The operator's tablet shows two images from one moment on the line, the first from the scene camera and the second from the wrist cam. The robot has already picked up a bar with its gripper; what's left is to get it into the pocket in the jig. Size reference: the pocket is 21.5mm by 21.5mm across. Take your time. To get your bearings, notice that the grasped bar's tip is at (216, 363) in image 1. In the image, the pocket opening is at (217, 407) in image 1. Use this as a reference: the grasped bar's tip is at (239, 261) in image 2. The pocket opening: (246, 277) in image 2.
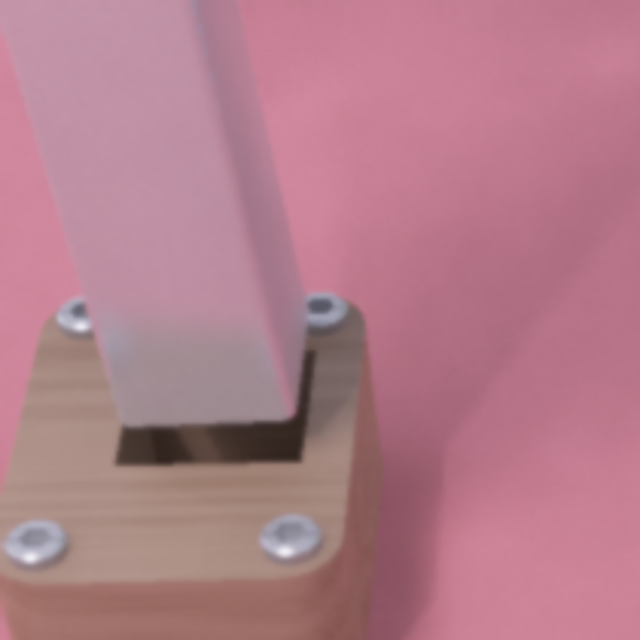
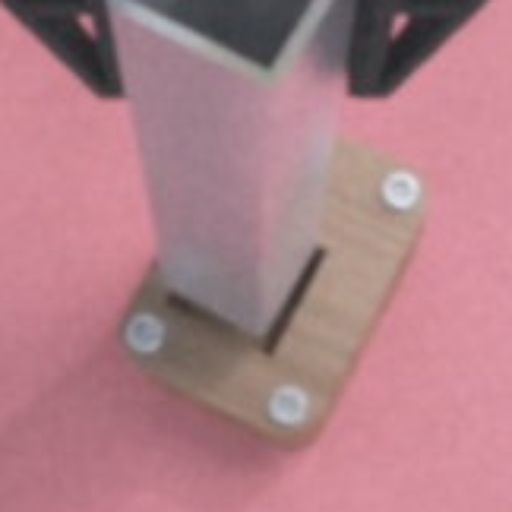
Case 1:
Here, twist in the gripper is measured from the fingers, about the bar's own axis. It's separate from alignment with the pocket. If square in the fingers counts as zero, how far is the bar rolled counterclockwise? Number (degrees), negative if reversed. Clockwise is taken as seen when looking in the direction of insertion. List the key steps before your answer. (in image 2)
Across its tip, its midline runs from (188, 234) to (291, 289)
Square in the fingers, that would run from (181, 261) to (298, 261)
So it's rolled about 29° clockwise
Final answer: -29

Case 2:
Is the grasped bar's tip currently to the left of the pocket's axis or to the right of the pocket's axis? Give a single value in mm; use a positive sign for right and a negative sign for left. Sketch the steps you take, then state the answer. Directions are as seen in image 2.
Tip at (239, 261), pocket at (246, 277)
Gap along the axis ≈ 6.8 mm
Pushed straight in, it lands at (243, 272)
Its miss has a component of 1.2 px left
Scale that way ≈ 5.7 px/mm
Offset = 1.2 / 5.7 = 0.2 mm
Final answer: -0.2

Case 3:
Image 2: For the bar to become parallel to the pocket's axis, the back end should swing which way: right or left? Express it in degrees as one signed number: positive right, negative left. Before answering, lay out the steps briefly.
Tip at (239, 261)
50 mm back along its center line: (238, 128)
If it were straight, that would be at (203, 151)
The difference has a component of 40.2 px right
At about 7.76 px/mm, that's 40.2 / 7.76 = 5.2 mm
Its back end leans asin(5.2 / 50) = 6° that way, so its tip points left
Final answer: -6

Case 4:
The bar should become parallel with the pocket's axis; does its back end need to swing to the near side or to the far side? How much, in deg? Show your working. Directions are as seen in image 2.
Tip at (239, 261)
50 mm back along its center line: (238, 128)
If it were straight, that would be at (203, 151)
The difference has a component of 10.9 px to the far side
At about 7.28 px/mm, that's 10.9 / 7.28 = 1.5 mm
Its back end leans asin(1.5 / 50) = 2° that way, so its tip points to the near side
Final answer: 2° to the near side
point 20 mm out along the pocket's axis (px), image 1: (193, 267)
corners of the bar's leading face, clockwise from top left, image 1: (140, 309), (310, 302), (294, 419), (118, 426)
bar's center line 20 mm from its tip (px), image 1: (181, 230)
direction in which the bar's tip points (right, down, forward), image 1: [0.01, 0.65, 0.76]
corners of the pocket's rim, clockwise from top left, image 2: (221, 199), (328, 250), (271, 357), (164, 303)
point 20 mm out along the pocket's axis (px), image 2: (235, 243)
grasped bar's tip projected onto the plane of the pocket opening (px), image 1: (223, 409)
